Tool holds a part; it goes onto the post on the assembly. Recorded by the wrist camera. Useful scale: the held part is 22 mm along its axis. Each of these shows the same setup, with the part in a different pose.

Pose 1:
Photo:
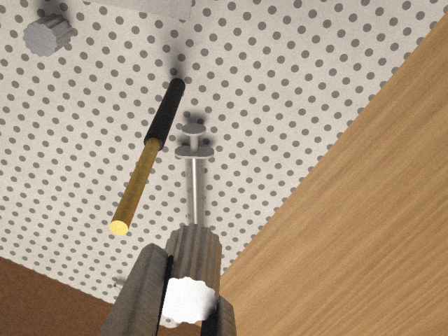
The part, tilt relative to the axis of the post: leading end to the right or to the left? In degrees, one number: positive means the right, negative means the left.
0
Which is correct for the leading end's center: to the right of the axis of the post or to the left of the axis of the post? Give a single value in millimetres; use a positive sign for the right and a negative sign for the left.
23.8
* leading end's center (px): (194, 246)
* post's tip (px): (118, 228)

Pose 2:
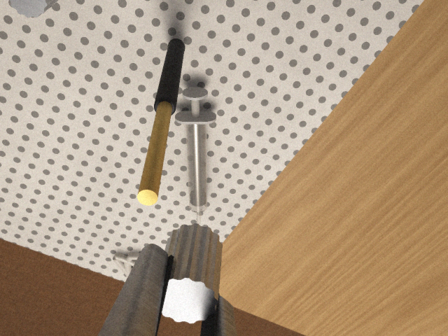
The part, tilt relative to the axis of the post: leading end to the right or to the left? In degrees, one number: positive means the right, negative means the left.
5
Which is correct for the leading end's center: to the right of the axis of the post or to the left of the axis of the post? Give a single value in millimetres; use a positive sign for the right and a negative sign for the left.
15.4
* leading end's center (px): (194, 245)
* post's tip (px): (147, 197)

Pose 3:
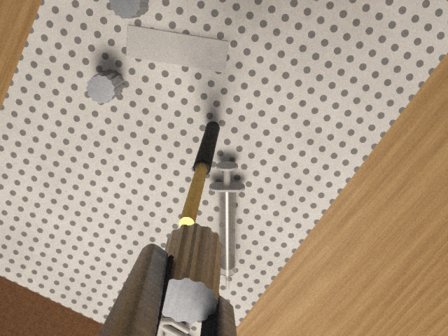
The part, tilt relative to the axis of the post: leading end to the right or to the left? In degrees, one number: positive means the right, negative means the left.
-2
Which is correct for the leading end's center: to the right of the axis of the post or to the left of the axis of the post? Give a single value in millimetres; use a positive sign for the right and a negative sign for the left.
4.3
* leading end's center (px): (194, 245)
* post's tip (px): (186, 223)

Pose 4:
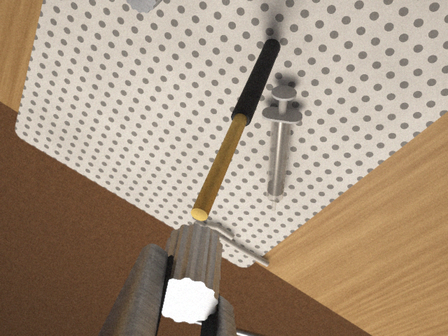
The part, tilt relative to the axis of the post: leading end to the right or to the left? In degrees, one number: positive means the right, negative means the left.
-9
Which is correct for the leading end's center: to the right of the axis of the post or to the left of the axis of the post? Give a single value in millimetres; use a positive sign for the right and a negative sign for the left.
2.5
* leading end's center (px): (194, 245)
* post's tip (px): (199, 214)

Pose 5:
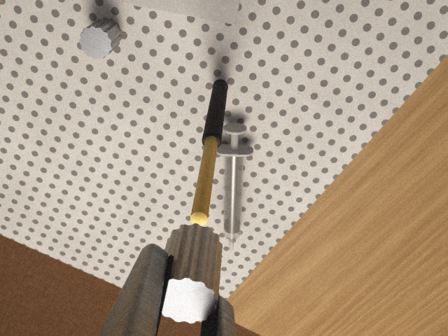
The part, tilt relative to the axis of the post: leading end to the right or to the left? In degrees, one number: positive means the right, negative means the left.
0
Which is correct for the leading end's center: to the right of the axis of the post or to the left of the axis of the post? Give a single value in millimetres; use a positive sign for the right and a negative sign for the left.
0.0
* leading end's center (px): (194, 245)
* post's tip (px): (198, 219)

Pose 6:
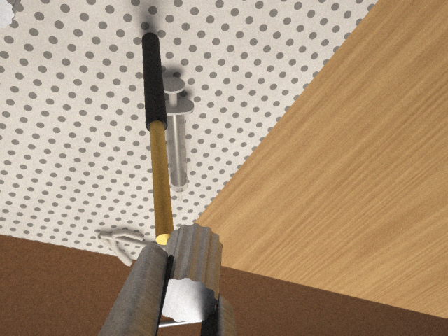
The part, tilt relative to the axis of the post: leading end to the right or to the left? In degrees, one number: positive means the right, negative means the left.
12
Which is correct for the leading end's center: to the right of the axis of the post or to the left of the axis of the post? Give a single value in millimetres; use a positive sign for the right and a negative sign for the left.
8.9
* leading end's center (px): (194, 245)
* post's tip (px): (165, 239)

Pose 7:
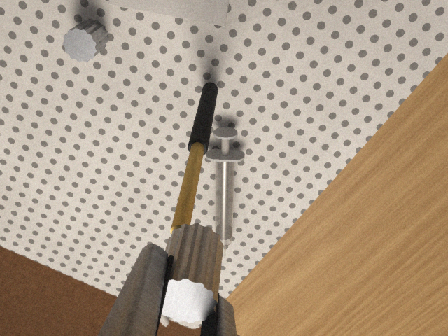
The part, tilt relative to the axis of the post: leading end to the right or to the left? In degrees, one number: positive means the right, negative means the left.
1
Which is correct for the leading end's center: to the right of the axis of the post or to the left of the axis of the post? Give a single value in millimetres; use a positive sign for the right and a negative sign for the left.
5.7
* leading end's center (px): (195, 244)
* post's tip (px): (179, 232)

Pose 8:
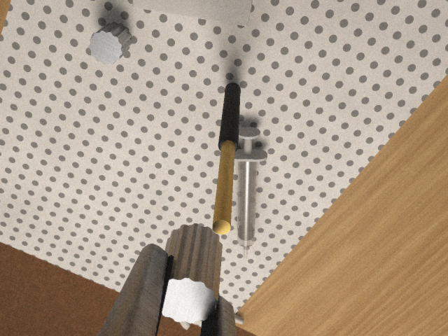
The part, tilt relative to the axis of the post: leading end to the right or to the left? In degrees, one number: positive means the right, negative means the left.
0
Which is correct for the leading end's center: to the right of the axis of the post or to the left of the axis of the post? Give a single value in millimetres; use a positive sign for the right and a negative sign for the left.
-7.6
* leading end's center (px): (194, 245)
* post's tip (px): (221, 227)
